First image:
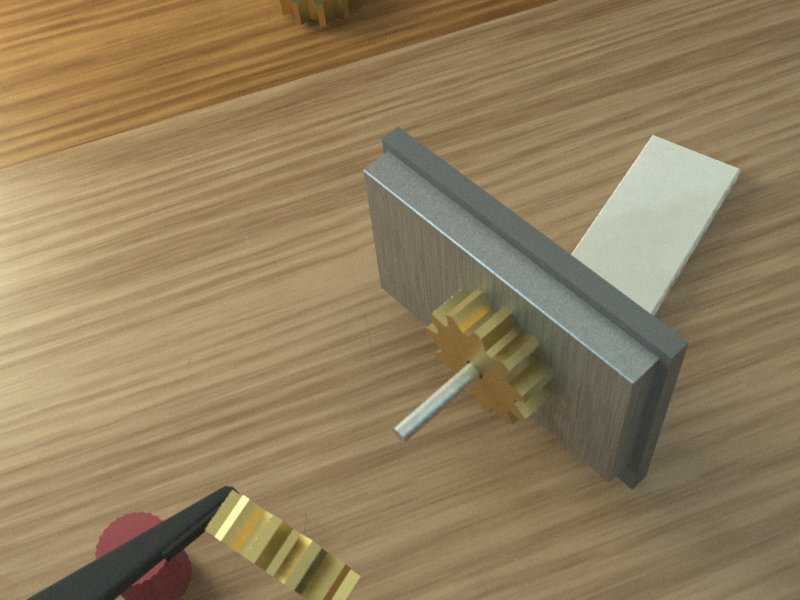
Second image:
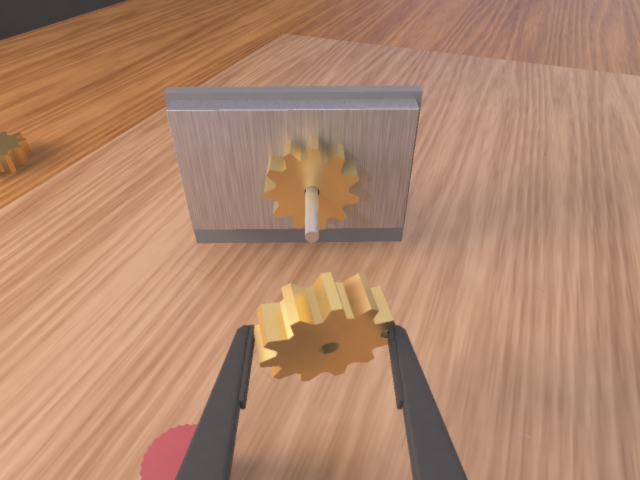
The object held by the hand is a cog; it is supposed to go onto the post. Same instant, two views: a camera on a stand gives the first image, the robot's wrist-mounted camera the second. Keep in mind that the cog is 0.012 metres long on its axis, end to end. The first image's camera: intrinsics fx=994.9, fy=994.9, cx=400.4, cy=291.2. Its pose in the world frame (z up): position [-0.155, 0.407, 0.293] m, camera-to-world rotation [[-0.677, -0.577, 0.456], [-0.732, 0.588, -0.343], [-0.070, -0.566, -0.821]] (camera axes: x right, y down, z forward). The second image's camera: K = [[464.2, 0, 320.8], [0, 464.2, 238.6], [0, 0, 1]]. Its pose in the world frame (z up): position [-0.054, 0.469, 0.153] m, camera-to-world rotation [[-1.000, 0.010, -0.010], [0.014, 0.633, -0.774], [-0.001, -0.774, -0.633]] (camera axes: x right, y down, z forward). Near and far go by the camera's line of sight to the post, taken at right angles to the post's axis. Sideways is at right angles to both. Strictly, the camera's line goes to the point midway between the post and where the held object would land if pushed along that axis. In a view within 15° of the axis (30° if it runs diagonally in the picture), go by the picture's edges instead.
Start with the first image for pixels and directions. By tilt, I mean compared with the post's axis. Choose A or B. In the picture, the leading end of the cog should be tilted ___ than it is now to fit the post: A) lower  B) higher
A

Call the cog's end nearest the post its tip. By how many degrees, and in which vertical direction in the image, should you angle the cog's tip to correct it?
16° down

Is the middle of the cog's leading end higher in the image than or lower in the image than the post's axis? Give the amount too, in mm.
1.7 mm lower

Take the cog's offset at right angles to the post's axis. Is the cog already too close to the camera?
Yes

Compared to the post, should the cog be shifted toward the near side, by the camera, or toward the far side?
Toward the far side, 2.0 mm.
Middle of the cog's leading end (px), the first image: (296, 533)
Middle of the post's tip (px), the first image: (398, 435)
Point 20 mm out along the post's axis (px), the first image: (343, 483)
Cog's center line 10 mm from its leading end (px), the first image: (274, 567)
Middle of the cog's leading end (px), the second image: (319, 313)
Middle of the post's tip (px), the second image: (311, 236)
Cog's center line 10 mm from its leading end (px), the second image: (327, 342)
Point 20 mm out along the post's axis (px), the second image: (311, 274)
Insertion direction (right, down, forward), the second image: [-0.01, -0.63, 0.77]
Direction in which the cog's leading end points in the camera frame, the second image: [-0.24, -0.74, 0.63]
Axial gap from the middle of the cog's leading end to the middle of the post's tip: 38.3 mm
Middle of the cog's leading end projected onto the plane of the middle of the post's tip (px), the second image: (318, 234)
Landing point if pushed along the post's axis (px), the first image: (404, 439)

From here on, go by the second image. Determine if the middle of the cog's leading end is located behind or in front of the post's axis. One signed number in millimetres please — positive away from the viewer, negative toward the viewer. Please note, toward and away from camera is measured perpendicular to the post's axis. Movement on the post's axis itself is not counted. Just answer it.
-1.3

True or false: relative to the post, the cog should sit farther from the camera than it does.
True
